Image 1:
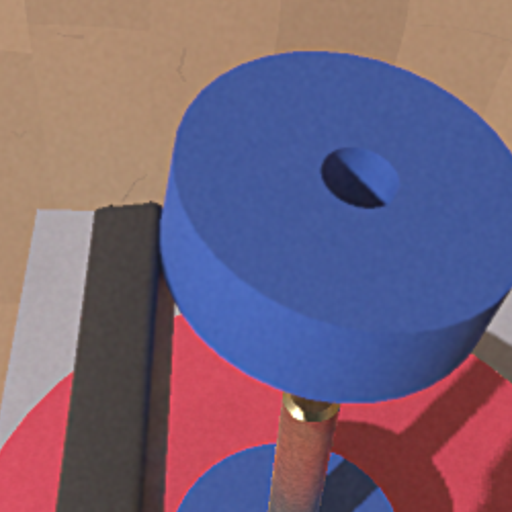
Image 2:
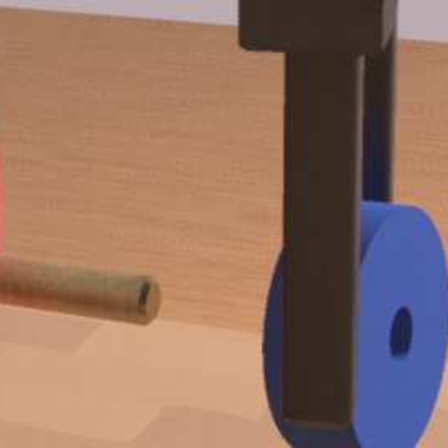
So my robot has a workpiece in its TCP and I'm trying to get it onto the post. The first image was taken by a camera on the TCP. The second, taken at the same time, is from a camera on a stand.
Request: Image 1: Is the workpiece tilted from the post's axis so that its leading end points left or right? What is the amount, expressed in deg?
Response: left, 8°
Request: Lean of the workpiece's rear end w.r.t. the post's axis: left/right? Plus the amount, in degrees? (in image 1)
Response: right, 8°
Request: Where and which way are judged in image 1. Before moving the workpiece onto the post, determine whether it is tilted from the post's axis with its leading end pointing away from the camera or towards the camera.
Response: away
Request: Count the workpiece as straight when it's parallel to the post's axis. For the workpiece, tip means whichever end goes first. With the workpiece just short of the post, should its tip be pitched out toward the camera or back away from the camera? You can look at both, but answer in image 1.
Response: Out toward the camera
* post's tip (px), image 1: (312, 393)
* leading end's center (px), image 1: (330, 255)
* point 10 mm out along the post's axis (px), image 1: (319, 351)
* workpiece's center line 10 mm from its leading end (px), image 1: (350, 202)
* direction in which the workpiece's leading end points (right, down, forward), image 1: [-0.26, 0.61, 0.74]
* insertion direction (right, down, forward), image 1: [-0.14, 0.67, 0.73]
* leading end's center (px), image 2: (320, 324)
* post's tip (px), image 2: (153, 301)
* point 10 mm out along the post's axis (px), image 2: (208, 309)
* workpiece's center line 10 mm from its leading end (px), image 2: (376, 331)
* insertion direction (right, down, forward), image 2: [-0.92, -0.08, 0.38]
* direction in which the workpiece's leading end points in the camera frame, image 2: [-0.86, -0.04, 0.50]
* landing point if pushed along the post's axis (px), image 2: (155, 300)
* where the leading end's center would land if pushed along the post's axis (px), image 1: (308, 392)
